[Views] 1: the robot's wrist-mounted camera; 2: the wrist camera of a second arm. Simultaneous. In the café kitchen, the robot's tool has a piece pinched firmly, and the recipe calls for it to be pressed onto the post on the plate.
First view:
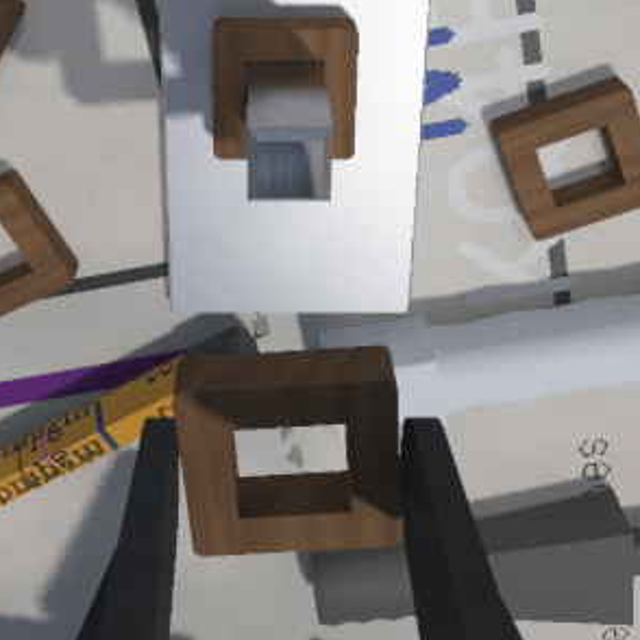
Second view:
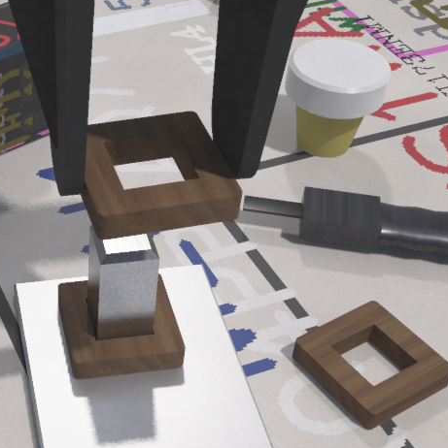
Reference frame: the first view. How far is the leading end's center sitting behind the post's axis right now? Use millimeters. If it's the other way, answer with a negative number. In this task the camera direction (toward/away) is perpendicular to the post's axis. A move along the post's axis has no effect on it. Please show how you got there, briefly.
The first view: leading end at (289, 431), post at (290, 169)
The second view: leading end at (148, 185), post at (124, 236)
Let g be the gap along the axis, d the offset away from the first view's camera, and s the offset to the right in the first view
s ≈ -1.9 mm
In the first view it looks 28.1 mm out along the axis: 0.51 g + 0.86 d + 0.01 s = 28.1
In the second view it looks 8.5 mm out along the axis: 0.75 g - 0.64 d + 0.2 s = 8.5
Solving: g = 26.4 mm, d = 17.0 mm
=> 17.0

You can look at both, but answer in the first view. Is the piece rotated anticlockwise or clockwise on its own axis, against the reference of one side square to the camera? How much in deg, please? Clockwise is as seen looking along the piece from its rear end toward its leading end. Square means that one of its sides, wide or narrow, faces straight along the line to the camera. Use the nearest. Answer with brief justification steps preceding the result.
Across its leading end, its midline runs from (186, 437) to (392, 425)
Square to the camera, that would run from (186, 435) to (392, 428)
So it's rolled about 2° anticlockwise
=> anticlockwise, 2 deg

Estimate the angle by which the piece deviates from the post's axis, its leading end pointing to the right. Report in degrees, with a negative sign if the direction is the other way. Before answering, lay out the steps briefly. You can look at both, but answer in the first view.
Leading end at (289, 431)
10 mm back along its center line: (293, 515)
If it were straight, that would be at (293, 514)
The difference has a component of 0.1 px to the left
At about 10.08 px/mm, that's 0.1 / 10.08 = 0.0 mm
Its rear end leans asin(0.0 / 10) = 0° that way
=> 0

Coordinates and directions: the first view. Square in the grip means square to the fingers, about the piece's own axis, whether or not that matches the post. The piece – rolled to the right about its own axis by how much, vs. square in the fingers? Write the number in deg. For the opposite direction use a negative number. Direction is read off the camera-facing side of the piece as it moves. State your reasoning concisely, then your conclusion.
Across its leading end, its midline runs from (186, 437) to (392, 425)
Square in the fingers, that would run from (186, 431) to (392, 431)
So it's rolled about 4° to the left
=> -4

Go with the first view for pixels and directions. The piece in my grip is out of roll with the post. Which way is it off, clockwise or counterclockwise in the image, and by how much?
Counterclockwise, by 4°.

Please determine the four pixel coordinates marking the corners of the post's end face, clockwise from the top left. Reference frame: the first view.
(257, 141), (323, 141), (321, 197), (257, 197)

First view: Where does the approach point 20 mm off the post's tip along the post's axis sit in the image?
(296, 264)

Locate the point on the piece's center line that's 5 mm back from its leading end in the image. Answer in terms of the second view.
(150, 160)

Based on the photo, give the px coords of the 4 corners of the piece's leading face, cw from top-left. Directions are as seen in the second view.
(63, 152), (192, 134), (240, 220), (98, 242)

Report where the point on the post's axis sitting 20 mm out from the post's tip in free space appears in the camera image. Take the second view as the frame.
(129, 153)

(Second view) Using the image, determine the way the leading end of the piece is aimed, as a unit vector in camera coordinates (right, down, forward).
[0.00, 0.75, 0.66]

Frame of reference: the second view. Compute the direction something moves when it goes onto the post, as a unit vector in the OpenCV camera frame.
[0.00, 0.76, 0.65]

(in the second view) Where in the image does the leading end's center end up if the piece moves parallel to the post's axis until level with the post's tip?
(139, 299)

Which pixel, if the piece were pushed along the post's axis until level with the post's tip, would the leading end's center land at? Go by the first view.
(282, 277)
